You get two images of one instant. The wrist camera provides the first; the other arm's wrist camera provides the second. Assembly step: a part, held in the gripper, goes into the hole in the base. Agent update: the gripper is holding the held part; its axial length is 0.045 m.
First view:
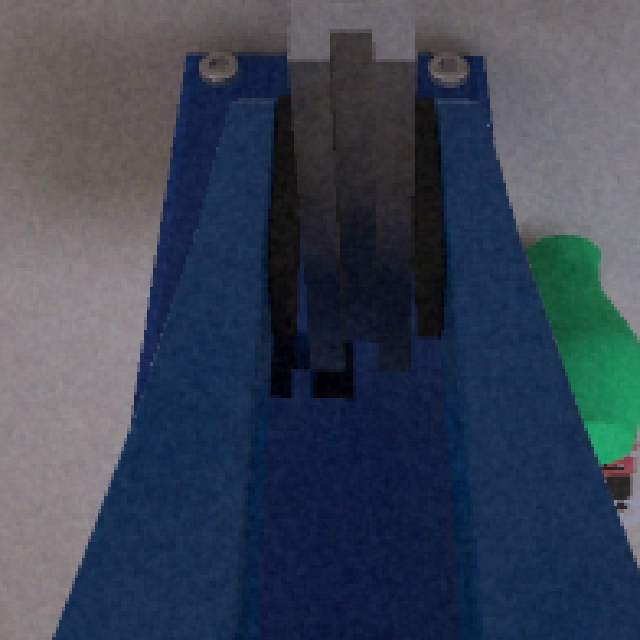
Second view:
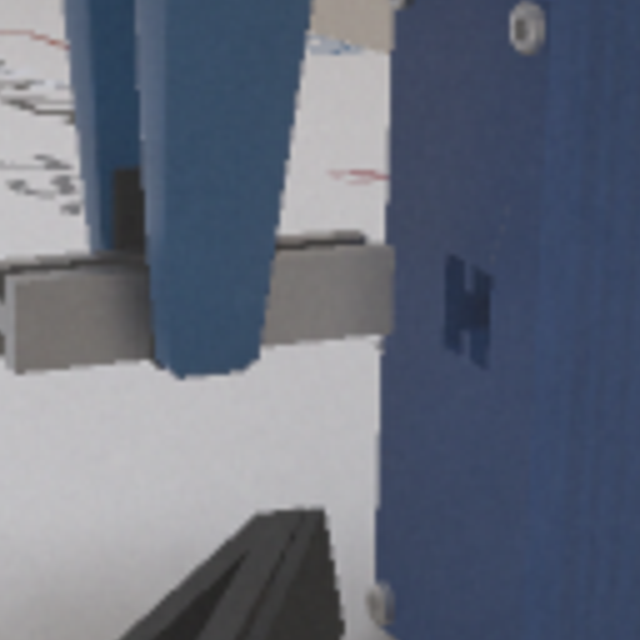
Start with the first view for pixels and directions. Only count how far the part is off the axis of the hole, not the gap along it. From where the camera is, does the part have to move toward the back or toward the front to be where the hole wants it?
back
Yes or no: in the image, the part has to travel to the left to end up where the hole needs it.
Yes
